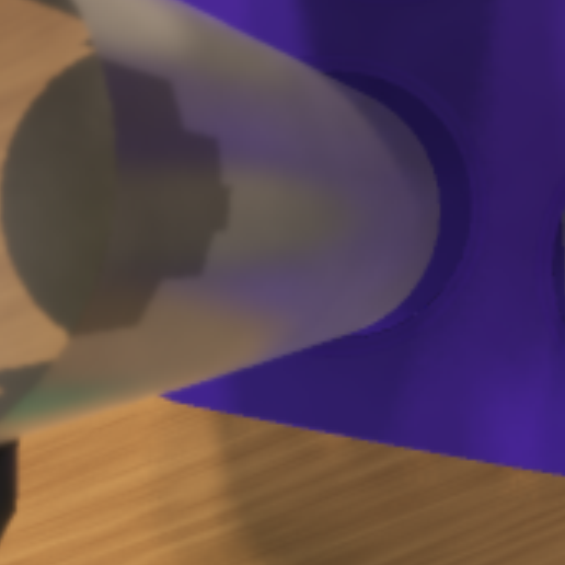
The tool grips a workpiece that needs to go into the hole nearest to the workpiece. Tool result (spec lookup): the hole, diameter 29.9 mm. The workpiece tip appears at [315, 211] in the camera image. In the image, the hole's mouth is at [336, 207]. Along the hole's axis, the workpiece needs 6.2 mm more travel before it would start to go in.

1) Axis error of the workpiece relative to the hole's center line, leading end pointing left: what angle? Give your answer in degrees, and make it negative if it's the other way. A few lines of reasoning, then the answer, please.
Leading end at [315, 211]
50 mm back along its center line: [186, 201]
If it were straight, that would be at [220, 282]
The difference has a component of 36.0 px left
At about 12.83 px/mm, that's 36.0 / 12.83 = 2.8 mm
Its back end leans asin(2.8 / 50) = 3° that way, so its leading end points right
=> -3

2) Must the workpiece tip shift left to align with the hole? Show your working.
Leading end at [315, 211], hole at [336, 207]
Gap along the axis ≈ 6.2 mm
Pushed straight in, it lands at [323, 205]
Its miss has a component of 12.2 px left
Scale that way ≈ 8.98 px/mm
Offset = 12.2 / 8.98 = 1.4 mm
=> no

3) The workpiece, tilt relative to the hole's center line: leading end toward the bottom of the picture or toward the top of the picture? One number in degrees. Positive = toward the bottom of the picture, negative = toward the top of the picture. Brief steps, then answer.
Leading end at [315, 211]
50 mm back along its center line: [186, 201]
If it were straight, that would be at [220, 282]
The difference has a component of 79.3 px toward the top of the picture
At about 12.98 px/mm, that's 79.3 / 12.98 = 6.1 mm
Its back end leans asin(6.1 / 50) = 7° that way, so its leading end points toward the bottom of the picture
=> +7

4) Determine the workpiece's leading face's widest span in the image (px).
227 px

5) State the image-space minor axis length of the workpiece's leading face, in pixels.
220 px

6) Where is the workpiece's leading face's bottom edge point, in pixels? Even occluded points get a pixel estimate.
[311, 324]

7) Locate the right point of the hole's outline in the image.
[471, 208]

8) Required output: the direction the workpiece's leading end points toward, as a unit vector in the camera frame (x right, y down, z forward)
[0.35, 0.15, 0.92]

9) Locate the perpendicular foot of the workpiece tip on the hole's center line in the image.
[328, 213]
